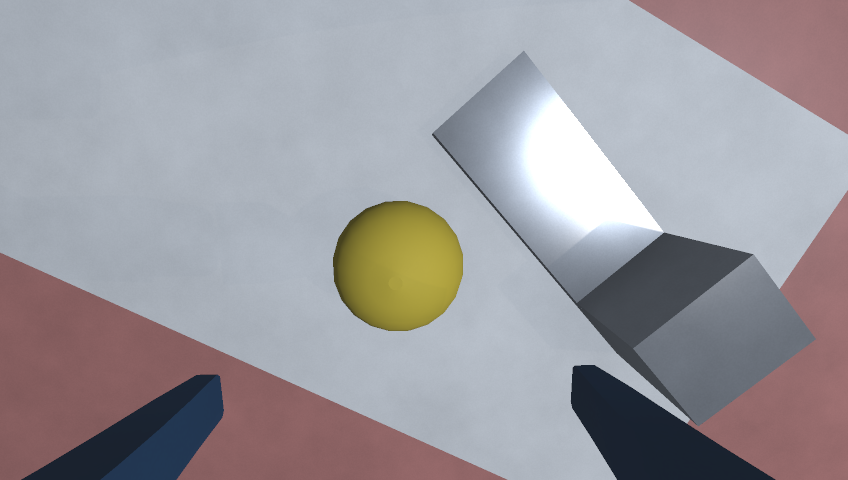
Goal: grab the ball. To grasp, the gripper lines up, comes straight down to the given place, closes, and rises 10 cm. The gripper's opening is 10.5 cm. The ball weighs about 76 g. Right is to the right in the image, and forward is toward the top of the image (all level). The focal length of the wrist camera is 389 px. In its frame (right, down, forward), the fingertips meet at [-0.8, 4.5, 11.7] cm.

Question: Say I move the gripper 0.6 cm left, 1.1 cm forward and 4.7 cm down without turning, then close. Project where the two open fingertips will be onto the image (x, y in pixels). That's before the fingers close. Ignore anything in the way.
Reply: [260, 304] and [513, 299]

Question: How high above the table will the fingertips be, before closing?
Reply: 6.0 cm

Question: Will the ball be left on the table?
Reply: Yes.

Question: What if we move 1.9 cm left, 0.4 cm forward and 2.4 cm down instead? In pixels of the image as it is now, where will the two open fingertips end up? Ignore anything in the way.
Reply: [200, 346] and [495, 339]

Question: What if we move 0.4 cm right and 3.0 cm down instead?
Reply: [272, 348] and [551, 342]

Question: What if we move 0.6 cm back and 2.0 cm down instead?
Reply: [251, 377] and [548, 369]
